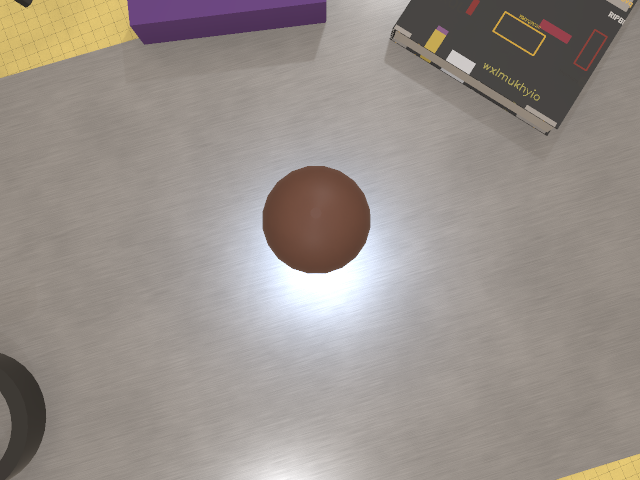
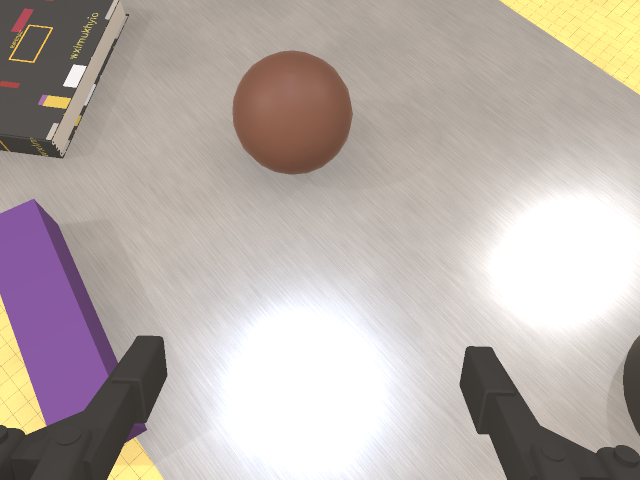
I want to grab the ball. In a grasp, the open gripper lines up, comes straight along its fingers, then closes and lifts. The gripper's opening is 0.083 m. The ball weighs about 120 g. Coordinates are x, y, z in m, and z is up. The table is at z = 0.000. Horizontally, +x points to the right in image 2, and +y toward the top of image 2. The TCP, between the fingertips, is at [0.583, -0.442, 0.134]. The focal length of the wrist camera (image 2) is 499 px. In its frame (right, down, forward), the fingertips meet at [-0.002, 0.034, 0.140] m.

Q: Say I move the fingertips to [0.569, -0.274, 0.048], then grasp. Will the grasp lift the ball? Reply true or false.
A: true
